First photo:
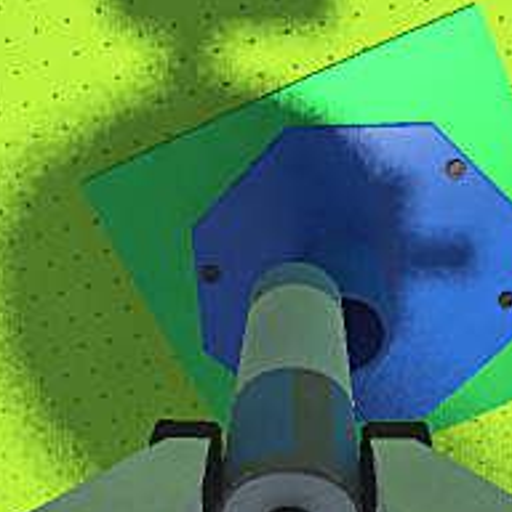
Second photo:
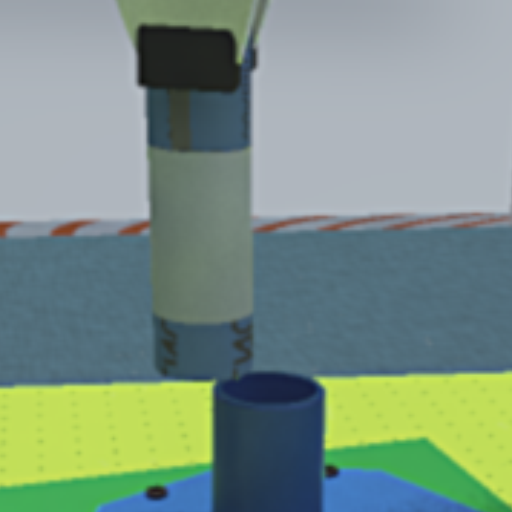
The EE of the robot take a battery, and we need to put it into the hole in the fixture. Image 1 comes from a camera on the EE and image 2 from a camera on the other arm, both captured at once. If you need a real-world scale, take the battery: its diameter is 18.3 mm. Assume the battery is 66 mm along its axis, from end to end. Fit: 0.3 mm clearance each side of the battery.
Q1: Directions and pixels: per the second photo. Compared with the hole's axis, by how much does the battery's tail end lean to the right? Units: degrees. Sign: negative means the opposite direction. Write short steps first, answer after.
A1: Tip at (204, 367)
30 mm back along its center line: (200, 209)
If it were straight, that would be at (203, 209)
The difference has a component of 2.5 px to the left
At about 5.64 px/mm, that's 2.5 / 5.64 = 0.4 mm
Its tail end leans asin(0.4 / 30) = 1° that way, so its tip points to the right
Final answer: -1
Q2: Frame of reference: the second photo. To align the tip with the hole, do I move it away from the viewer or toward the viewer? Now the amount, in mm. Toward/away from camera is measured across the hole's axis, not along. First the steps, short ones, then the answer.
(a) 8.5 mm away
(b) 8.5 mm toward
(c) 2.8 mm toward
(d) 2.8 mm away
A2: The second photo: tip at (204, 367), hole at (269, 388)
The first photo: tip at (295, 303), hole at (341, 336)
Let g be the gap along the axis, d the offset away from the second photo's camera, and s the offset to the right in the second photo
s ≈ -12.5 mm
In the second photo it looks 3.6 mm out along the axis: 0.94 g + 0.33 d + 0.01 s = 3.6
In the first photo it looks -8.5 mm across the axis (right is positive): 1.0 d = -8.5
Solving: g = 6.9 mm, d = -8.5 mm
Final answer: a
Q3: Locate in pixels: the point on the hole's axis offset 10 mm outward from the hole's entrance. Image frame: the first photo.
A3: (343, 359)
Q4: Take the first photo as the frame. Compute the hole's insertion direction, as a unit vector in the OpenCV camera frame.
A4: [0.00, -0.25, 0.97]
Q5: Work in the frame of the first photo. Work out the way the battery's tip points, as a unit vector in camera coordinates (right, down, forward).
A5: [0.00, -0.24, 0.97]
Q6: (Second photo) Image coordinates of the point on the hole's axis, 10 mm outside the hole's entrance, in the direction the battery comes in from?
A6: (270, 339)
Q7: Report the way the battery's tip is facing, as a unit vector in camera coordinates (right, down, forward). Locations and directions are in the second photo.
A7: [-0.05, 0.92, 0.38]
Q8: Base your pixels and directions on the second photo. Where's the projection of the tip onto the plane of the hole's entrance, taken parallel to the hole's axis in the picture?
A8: (204, 402)
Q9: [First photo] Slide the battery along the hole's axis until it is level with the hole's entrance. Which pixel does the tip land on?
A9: (296, 289)
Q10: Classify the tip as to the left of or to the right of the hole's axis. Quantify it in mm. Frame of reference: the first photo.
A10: Left, 9.3 mm
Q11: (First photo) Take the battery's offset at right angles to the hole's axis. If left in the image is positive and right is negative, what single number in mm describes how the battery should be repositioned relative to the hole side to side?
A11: -9.3 mm
